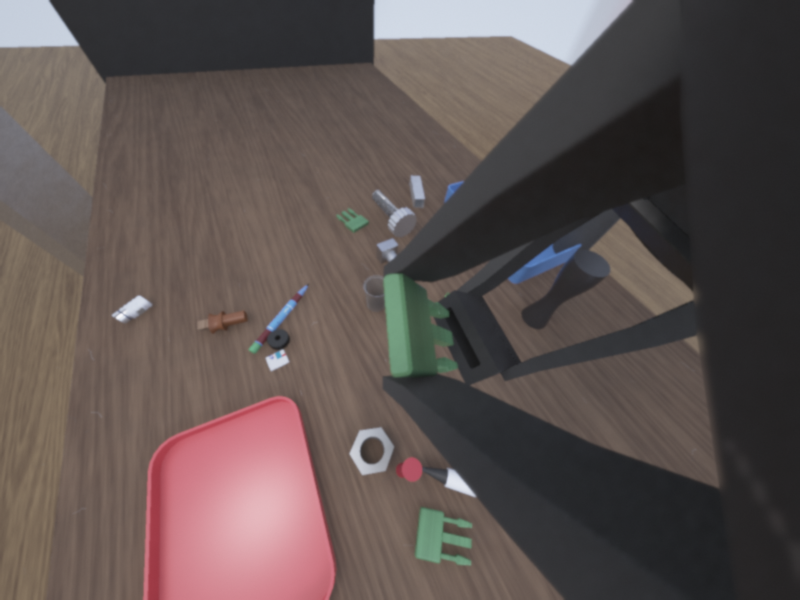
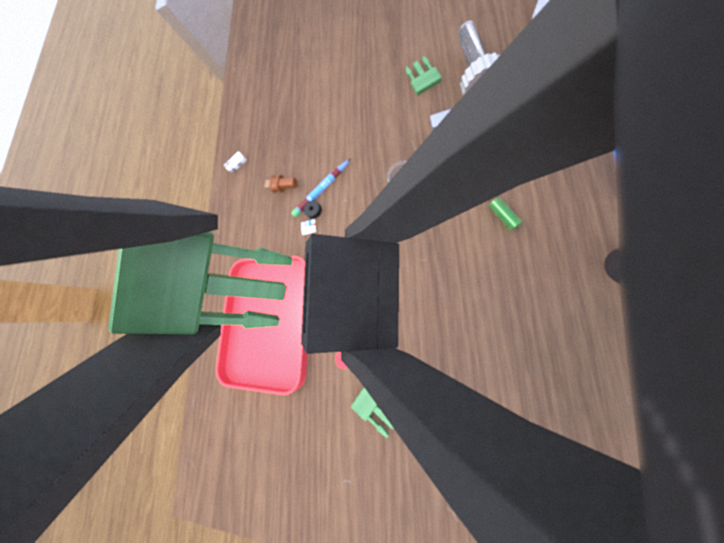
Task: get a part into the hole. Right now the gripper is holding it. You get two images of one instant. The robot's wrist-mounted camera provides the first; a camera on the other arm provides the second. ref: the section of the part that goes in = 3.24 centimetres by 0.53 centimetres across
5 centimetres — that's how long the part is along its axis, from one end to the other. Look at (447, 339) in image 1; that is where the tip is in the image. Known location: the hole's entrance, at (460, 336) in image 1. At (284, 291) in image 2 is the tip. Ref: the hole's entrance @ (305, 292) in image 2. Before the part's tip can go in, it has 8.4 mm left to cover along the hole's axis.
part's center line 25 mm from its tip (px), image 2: (214, 284)
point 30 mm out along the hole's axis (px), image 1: (428, 338)
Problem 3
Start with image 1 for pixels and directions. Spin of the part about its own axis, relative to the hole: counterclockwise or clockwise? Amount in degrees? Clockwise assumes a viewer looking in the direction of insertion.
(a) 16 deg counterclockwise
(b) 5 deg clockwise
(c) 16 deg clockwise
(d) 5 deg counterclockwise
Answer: c
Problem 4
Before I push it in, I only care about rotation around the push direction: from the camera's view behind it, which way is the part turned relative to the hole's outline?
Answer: Clockwise
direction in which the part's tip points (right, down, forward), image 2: [0.84, 0.15, 0.53]
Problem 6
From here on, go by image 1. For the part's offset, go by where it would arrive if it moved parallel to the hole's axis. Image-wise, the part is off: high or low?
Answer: Low
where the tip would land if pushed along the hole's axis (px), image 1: (455, 338)
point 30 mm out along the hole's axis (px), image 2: (224, 290)
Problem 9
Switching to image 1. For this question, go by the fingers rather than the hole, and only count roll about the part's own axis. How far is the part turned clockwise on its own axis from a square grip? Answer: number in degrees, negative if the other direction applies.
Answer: -12
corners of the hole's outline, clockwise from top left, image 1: (441, 312), (450, 306), (481, 364), (470, 369)
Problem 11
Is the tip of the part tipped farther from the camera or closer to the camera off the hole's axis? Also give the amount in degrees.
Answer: 9 deg farther
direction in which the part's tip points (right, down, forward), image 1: [0.51, 0.25, 0.82]
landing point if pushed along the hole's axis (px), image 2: (305, 291)
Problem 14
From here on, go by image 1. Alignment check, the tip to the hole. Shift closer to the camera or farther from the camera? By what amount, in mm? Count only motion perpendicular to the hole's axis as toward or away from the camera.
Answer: 2.6 mm closer
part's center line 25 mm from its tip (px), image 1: (426, 331)
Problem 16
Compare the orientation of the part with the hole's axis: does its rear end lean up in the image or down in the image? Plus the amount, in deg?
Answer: 9 deg up
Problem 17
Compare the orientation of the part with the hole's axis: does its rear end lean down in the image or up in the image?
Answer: up
